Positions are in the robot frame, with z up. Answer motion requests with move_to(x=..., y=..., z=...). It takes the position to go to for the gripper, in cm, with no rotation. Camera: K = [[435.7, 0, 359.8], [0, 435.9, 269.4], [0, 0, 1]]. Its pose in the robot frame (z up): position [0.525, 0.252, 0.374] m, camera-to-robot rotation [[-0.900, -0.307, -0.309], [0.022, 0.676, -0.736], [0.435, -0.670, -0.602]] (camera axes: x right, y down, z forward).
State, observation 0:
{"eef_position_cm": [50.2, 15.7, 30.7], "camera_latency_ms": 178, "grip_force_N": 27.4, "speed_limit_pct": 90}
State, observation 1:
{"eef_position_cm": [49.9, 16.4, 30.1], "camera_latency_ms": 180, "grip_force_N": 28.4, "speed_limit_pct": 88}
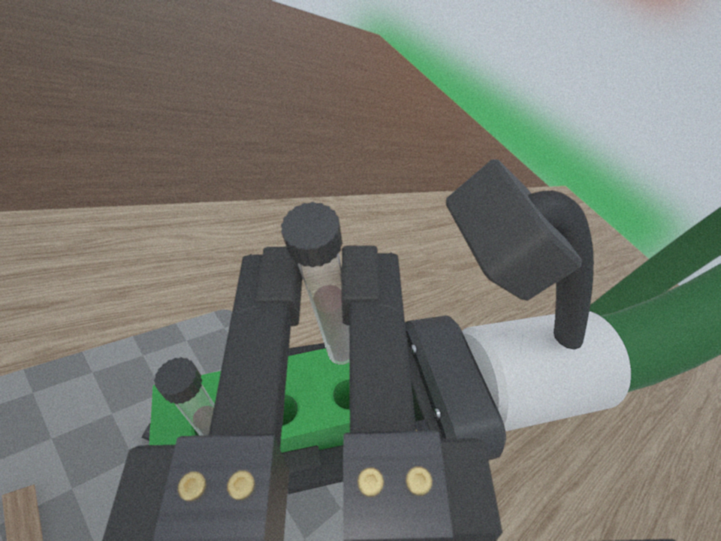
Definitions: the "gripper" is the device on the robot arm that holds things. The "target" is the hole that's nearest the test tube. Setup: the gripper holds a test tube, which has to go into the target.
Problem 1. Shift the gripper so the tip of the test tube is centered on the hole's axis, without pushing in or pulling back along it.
move_to(x=49.7, y=16.8, z=30.1)
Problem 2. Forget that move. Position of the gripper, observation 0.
[50.2, 15.7, 30.7]
